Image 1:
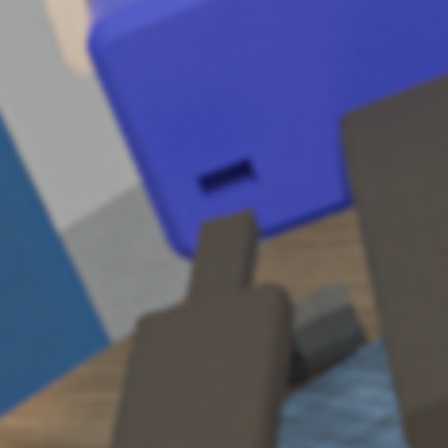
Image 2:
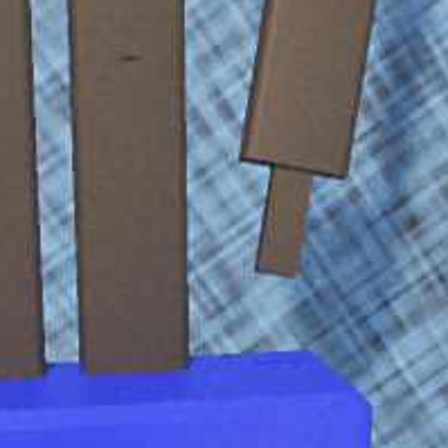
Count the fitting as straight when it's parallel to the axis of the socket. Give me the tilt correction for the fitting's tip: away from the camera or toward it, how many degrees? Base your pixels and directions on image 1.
Away from the camera, 14°
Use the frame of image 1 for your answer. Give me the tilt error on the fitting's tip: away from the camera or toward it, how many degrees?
Toward the camera, 14°
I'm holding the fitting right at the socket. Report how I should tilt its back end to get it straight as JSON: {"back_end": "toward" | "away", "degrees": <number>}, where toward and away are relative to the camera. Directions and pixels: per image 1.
{"back_end": "toward", "degrees": 14}
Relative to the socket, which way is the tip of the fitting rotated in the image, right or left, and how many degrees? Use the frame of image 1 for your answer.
Right, 8 degrees
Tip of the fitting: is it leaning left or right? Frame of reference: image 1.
Right.
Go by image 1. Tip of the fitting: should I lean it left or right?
Left.
